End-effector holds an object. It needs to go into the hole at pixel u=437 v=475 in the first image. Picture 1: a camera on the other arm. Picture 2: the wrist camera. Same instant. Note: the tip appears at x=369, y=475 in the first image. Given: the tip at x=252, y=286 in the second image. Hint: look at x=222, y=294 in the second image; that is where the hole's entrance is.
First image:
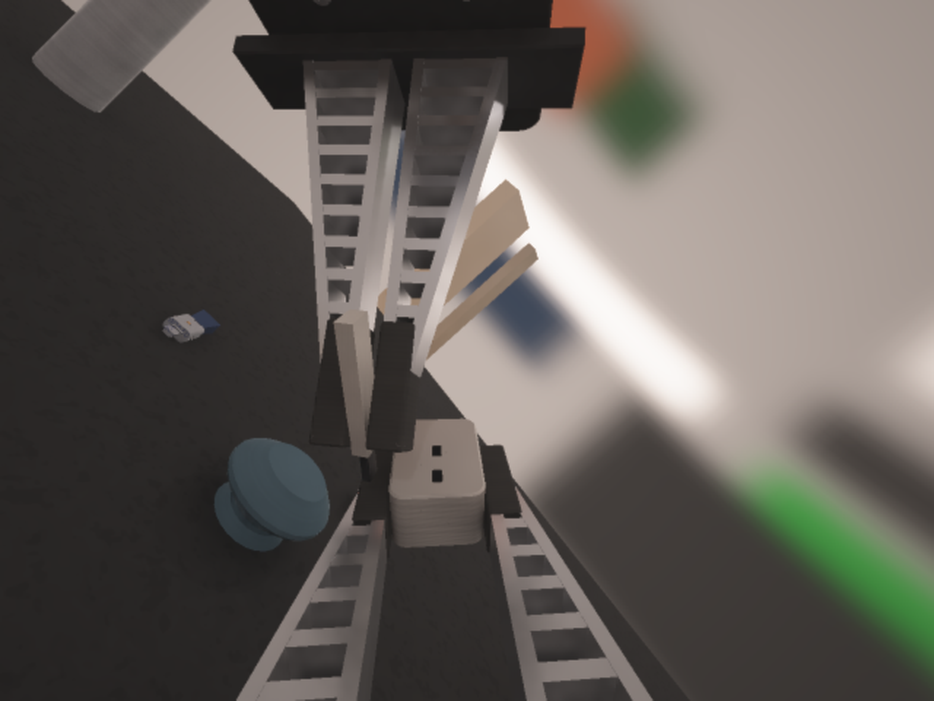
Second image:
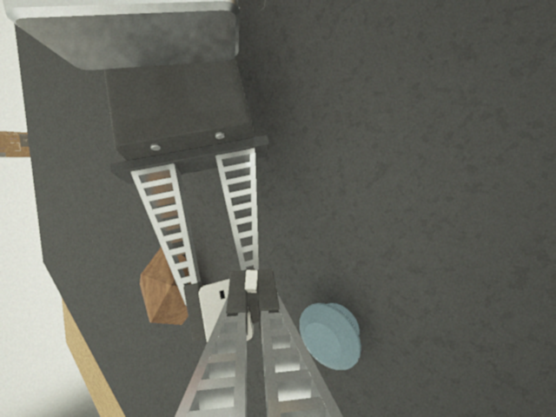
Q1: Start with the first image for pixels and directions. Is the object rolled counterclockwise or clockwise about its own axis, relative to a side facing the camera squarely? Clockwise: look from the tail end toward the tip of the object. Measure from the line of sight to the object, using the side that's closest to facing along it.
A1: Clockwise
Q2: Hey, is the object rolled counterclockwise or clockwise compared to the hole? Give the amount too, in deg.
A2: Hard to tell from this view: probably between 25° clockwise and 4° counterclockwise. I'd look again from closer, or from another side.
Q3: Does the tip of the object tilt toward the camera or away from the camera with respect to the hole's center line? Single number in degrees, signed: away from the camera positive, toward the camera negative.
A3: 3
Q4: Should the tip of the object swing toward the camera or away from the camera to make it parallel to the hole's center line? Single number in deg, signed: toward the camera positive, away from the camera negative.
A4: 3
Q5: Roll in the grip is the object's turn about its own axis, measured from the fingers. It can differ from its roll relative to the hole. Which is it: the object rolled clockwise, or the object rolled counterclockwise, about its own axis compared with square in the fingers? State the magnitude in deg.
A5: Unclear from this view: somewhere between 18° clockwise and 11° counterclockwise. I'd look again from closer, or from another side.
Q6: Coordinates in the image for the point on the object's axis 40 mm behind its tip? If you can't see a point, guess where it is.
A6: x=351, y=323
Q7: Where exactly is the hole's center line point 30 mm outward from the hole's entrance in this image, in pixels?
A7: x=435, y=366
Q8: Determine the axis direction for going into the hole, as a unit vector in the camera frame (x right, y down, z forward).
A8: [-0.01, 0.91, 0.42]
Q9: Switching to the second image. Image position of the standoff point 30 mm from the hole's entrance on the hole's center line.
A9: x=213, y=295
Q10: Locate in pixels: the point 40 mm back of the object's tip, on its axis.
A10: x=251, y=279
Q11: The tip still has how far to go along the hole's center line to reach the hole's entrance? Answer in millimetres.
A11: 0.8 mm
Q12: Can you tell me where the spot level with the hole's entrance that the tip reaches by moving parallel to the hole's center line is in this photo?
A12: x=252, y=286
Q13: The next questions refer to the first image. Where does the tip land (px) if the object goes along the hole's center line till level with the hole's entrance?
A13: x=370, y=477
